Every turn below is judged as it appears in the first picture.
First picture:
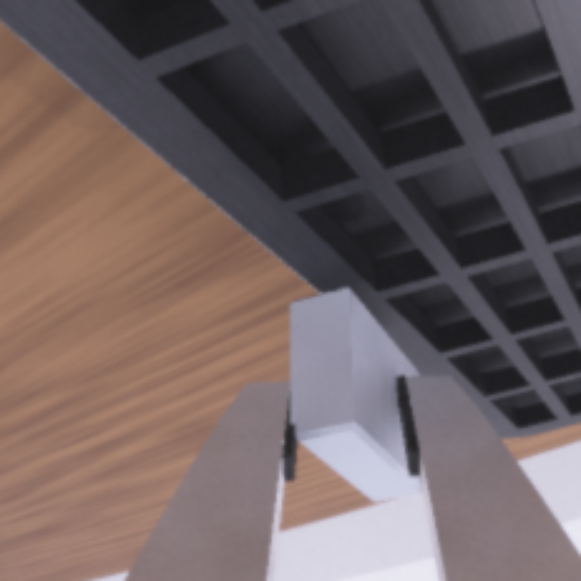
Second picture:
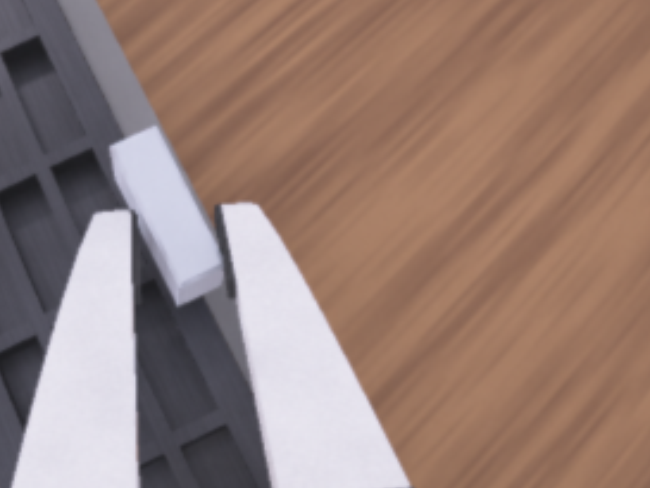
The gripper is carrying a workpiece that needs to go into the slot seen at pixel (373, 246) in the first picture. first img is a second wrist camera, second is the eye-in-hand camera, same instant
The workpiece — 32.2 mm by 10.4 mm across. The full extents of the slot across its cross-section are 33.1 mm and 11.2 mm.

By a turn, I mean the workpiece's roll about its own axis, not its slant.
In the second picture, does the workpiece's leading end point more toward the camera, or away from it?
away
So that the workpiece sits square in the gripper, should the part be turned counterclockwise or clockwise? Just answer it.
clockwise
